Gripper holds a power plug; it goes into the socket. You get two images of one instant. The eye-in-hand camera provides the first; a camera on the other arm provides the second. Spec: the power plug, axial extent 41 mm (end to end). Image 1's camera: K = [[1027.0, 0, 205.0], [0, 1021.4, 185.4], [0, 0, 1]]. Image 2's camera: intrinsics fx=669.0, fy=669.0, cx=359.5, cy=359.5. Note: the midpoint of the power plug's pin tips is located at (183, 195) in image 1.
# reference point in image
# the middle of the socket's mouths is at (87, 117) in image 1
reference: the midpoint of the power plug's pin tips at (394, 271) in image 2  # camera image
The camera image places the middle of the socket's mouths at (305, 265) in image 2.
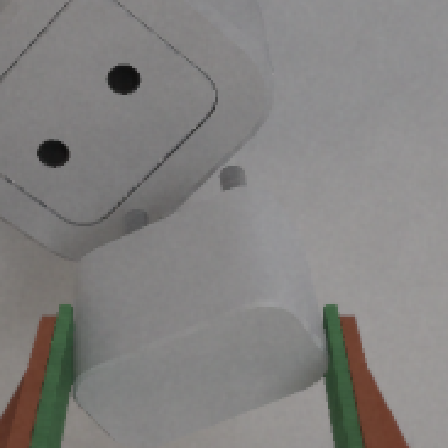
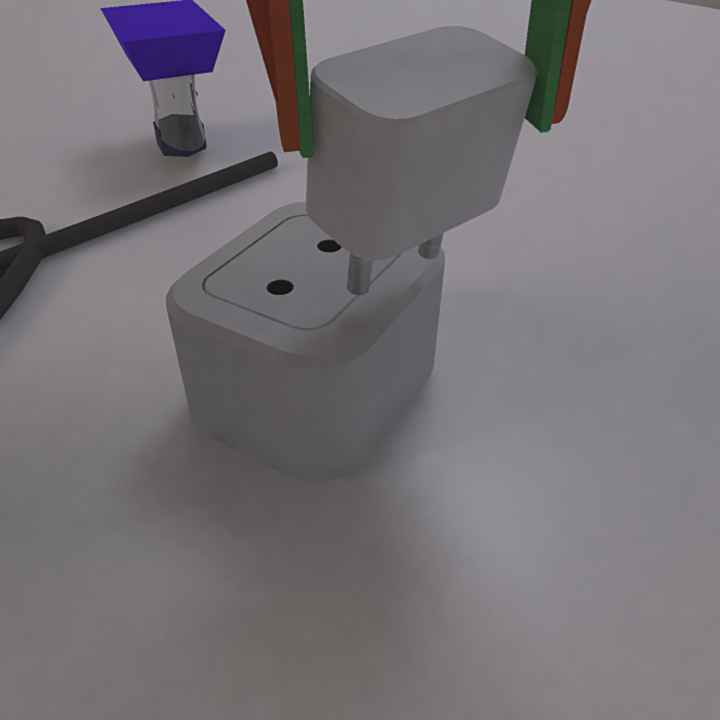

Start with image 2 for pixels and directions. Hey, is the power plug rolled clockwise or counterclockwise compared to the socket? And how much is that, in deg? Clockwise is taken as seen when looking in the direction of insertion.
20° clockwise

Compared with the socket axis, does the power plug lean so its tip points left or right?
Left

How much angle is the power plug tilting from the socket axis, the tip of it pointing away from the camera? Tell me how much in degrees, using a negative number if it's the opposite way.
8

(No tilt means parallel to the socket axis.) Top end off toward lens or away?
toward

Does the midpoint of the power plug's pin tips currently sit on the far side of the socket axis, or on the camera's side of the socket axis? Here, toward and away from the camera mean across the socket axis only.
Camera's side

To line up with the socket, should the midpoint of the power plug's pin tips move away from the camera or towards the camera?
Away

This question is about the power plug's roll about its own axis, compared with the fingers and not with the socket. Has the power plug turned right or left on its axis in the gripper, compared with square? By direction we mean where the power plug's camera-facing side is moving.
Right

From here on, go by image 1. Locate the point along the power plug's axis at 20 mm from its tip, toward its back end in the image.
(191, 276)

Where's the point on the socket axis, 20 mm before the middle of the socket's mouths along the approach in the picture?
(78, 176)

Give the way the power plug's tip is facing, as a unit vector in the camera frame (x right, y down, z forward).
[-0.08, -0.64, 0.77]

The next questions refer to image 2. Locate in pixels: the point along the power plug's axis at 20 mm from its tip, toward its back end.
(408, 186)

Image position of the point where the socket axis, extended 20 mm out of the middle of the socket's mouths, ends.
(301, 179)

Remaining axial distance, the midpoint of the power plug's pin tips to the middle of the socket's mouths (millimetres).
4.9 mm

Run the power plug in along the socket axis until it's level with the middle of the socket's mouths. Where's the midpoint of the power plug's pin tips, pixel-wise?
(393, 291)

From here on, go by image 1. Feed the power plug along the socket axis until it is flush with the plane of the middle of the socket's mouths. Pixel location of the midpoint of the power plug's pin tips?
(183, 180)

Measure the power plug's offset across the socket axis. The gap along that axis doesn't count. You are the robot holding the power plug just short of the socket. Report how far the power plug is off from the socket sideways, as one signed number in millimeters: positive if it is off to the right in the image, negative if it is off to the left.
+17.2 mm

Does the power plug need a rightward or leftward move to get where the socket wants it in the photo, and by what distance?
Leftward, 17.2 mm
